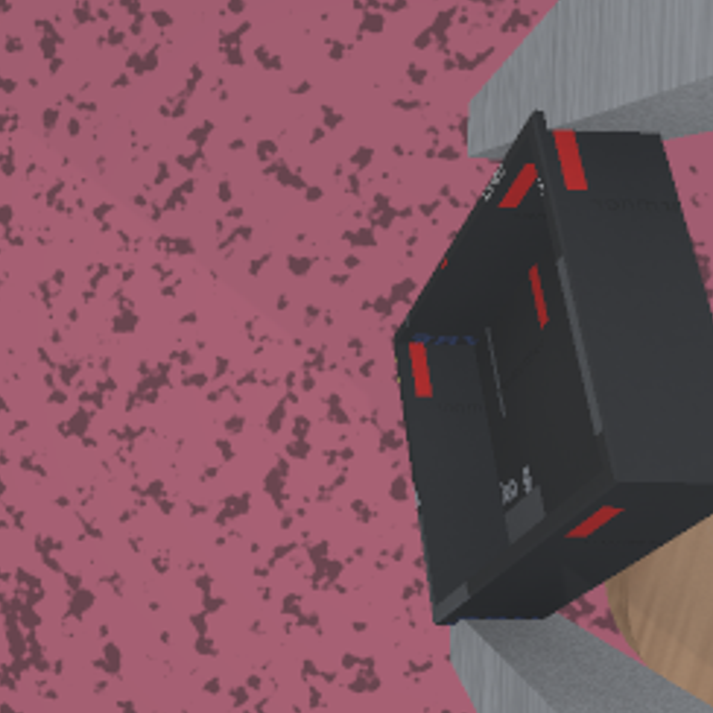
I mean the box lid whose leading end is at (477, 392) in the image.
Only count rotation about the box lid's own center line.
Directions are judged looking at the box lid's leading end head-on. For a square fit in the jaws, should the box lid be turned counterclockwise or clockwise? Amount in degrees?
clockwise, 30°

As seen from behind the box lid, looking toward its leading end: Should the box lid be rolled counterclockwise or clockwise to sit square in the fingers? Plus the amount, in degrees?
counterclockwise, 30°

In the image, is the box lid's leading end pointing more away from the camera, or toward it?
toward
